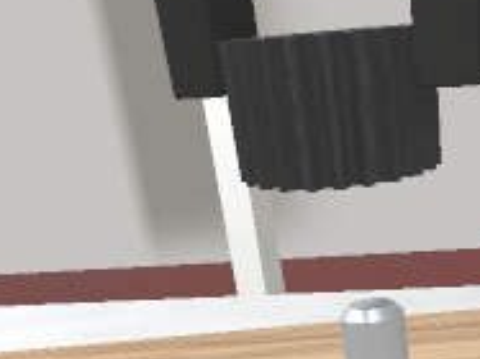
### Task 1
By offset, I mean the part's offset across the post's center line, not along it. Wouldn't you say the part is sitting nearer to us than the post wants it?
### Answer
Yes
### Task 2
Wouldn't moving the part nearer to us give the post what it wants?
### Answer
No
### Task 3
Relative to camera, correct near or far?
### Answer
Far
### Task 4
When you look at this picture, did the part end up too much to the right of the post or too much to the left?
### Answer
left
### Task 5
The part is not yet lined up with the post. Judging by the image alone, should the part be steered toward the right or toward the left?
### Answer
Toward the right
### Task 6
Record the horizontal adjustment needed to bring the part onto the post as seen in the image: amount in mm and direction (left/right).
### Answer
2.5 mm right
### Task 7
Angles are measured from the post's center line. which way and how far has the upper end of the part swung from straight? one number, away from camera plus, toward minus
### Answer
-6°
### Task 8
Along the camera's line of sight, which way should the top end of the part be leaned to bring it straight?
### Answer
Away from the camera
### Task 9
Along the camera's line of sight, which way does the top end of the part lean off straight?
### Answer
Toward the camera
